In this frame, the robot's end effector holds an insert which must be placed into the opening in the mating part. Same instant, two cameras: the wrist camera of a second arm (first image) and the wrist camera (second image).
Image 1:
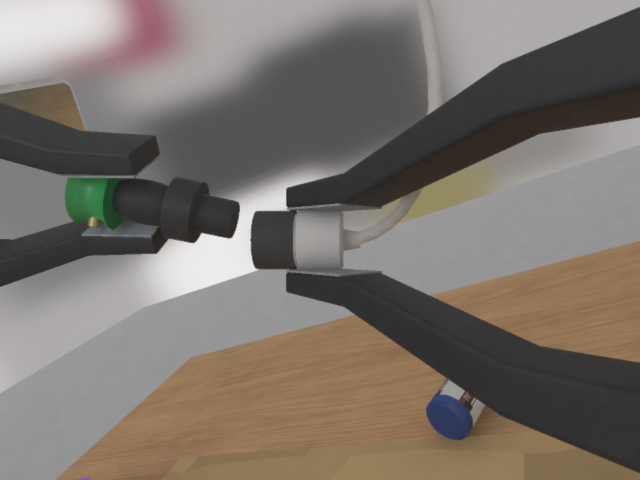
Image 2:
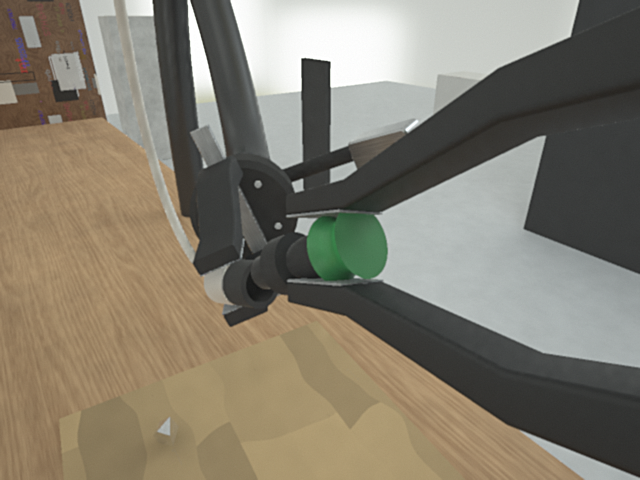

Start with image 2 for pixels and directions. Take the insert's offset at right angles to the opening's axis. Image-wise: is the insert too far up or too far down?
Too far up
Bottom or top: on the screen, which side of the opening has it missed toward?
top
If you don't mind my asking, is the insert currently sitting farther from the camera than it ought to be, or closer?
closer
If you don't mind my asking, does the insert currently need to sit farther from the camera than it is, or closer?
farther
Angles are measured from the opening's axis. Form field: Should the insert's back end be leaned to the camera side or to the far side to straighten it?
The back end should be leaned 4° to the far side.
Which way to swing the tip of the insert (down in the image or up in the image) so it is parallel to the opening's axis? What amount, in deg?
12° up
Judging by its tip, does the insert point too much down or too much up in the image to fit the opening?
down
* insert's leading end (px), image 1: (234, 220)
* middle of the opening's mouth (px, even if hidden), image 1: (257, 240)
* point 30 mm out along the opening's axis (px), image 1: (177, 240)
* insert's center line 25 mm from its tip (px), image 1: (168, 206)
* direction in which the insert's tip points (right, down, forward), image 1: [0.98, 0.20, 0.00]
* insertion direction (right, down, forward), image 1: [1.00, 0.00, -0.08]
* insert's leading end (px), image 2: (264, 272)
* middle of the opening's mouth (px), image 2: (261, 284)
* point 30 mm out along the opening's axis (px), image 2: (307, 287)
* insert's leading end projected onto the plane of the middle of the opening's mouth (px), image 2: (252, 271)
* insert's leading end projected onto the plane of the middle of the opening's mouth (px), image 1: (257, 220)
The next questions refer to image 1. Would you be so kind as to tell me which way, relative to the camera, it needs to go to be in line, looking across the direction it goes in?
Toward the camera
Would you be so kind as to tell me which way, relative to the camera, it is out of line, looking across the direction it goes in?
Away from the camera
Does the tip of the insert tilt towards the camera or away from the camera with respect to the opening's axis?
away
